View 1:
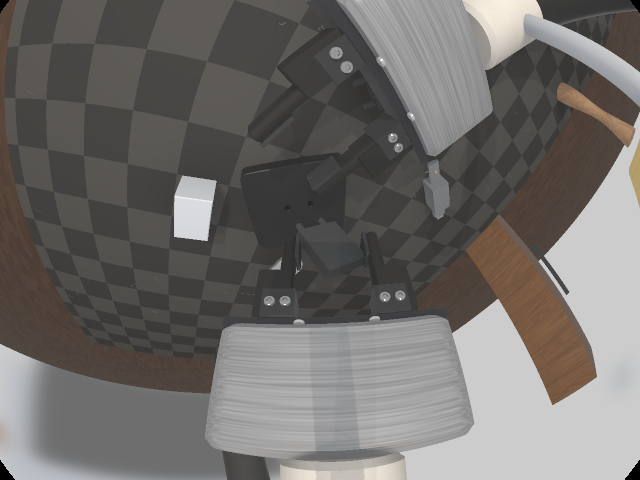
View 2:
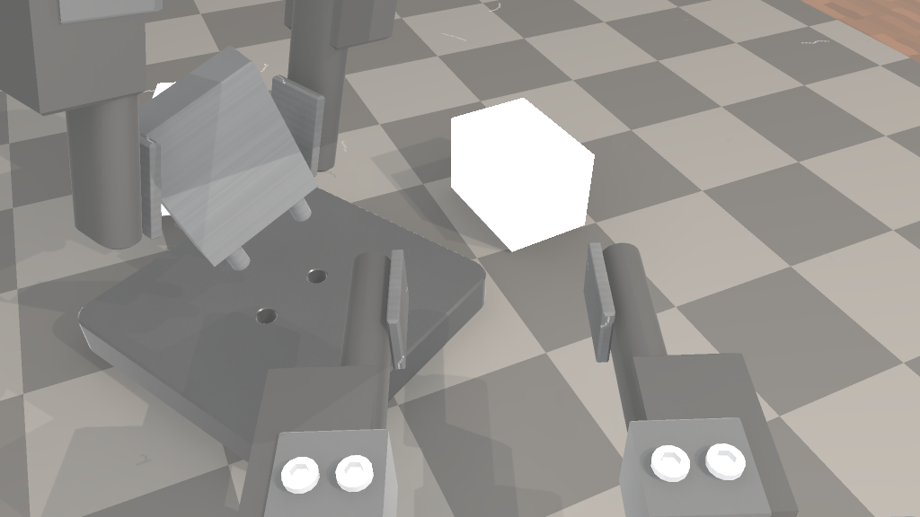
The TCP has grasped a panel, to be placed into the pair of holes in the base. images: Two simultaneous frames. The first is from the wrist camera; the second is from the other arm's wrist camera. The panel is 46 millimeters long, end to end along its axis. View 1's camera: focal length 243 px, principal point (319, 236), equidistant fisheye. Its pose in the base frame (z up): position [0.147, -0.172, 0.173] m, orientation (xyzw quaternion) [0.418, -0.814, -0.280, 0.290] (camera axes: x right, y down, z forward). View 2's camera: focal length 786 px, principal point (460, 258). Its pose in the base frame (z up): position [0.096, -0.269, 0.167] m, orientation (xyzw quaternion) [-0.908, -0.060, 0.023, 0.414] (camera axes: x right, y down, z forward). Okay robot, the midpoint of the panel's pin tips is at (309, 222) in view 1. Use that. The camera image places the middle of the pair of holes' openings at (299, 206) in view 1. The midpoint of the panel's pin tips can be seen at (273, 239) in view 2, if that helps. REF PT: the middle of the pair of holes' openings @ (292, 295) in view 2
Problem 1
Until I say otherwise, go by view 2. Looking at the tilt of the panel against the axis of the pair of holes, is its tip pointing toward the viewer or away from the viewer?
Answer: away
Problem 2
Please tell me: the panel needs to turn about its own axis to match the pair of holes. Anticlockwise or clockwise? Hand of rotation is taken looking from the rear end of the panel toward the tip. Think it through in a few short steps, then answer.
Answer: Across its tip, its midline runs from (234, 270) to (310, 210)
Matched to the pair of holes, that would run from (241, 275) to (303, 205)
So it's rolled about 14° clockwise
So: anticlockwise
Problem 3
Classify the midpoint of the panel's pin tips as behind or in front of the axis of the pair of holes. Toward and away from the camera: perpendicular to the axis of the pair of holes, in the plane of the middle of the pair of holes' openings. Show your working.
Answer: View 2: tip at (273, 239), pair of holes at (292, 295)
View 1: tip at (309, 222), pair of holes at (299, 206)
Let g be the gap along the axis, d the offset away from view 2's camera, and s the offset to the right in view 2
s ≈ -2.0 mm
In view 2 it looks 13.5 mm out along the axis: 0.74 g + 0.68 d = 13.5
In view 1 it looks 3.9 mm across the axis (right is positive): -0.72 d - 0.7 s = 3.9
Solving: g = 21.4 mm, d = -3.5 mm
So: in front
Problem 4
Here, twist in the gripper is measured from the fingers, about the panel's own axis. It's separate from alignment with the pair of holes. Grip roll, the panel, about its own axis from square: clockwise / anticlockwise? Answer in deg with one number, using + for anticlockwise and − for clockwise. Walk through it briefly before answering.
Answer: Across its tip, its midline runs from (234, 270) to (310, 210)
Square in the fingers, that would run from (242, 275) to (302, 205)
So it's rolled about 15° clockwise
So: -15
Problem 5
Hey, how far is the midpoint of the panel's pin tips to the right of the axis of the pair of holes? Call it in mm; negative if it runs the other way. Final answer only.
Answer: -2.0
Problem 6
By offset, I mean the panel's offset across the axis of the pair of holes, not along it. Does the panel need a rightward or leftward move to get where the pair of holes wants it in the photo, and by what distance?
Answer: Rightward, 2.0 mm
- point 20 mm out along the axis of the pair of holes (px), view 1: (304, 223)
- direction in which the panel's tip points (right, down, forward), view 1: [-0.52, -0.63, 0.57]
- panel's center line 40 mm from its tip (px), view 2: (193, 117)
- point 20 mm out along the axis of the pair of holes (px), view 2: (281, 234)
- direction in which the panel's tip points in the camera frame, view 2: [0.20, 0.57, 0.80]
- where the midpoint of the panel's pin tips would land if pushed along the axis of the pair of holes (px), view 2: (285, 305)
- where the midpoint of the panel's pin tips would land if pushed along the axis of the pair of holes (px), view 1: (303, 203)
